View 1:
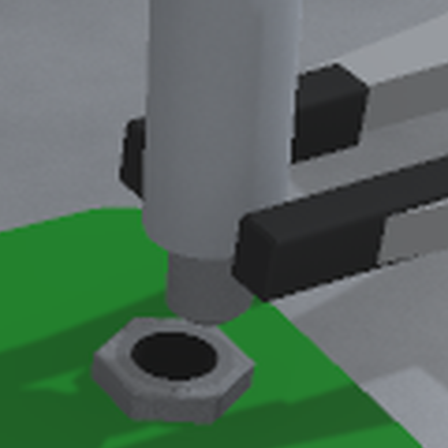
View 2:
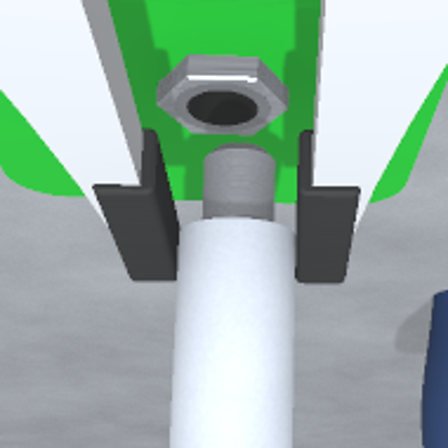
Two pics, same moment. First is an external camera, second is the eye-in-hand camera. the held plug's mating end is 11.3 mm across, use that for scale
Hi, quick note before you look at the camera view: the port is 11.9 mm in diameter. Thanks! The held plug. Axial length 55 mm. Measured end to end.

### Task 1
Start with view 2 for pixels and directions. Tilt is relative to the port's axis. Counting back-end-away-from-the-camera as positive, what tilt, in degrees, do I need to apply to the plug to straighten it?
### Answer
-6 degrees

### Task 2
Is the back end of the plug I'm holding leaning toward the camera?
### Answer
No.

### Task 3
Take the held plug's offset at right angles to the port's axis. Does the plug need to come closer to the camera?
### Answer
No.

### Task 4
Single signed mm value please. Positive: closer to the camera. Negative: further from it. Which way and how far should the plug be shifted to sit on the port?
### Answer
-2

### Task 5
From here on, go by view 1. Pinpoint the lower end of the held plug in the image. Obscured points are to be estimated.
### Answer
(208, 308)

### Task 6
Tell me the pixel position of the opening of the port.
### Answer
(174, 356)

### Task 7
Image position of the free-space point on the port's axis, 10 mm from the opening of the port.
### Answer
(184, 292)

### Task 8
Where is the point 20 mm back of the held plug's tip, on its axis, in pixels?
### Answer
(215, 178)

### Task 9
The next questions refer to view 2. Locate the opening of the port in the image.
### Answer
(222, 108)

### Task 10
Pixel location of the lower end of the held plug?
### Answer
(240, 151)

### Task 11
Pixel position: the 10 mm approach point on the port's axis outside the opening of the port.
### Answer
(220, 163)

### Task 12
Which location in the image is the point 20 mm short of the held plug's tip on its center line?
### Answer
(236, 272)

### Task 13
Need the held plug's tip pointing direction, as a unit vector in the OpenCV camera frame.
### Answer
[0.02, -0.97, 0.24]

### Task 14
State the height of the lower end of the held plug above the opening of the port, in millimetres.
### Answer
9

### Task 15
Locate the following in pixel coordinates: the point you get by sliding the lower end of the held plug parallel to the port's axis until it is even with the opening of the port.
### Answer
(241, 102)

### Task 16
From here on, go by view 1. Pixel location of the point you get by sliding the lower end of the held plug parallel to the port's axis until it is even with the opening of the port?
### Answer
(199, 364)

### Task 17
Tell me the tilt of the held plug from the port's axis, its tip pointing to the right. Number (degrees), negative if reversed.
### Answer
5

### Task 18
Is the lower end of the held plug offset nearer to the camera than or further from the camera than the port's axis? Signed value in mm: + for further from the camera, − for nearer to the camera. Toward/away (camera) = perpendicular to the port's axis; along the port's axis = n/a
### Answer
-1

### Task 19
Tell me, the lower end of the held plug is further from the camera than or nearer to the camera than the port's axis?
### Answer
Nearer
